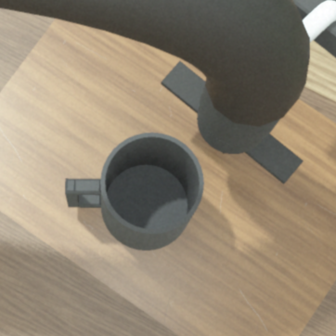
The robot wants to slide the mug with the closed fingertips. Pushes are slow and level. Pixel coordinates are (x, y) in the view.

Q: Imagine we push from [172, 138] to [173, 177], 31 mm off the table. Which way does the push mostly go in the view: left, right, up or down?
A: down

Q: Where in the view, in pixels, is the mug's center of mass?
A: [141, 196]

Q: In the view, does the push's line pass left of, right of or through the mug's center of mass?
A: Right of it

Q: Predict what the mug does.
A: It slides, and turns clockwise by about 15° (seen from above).
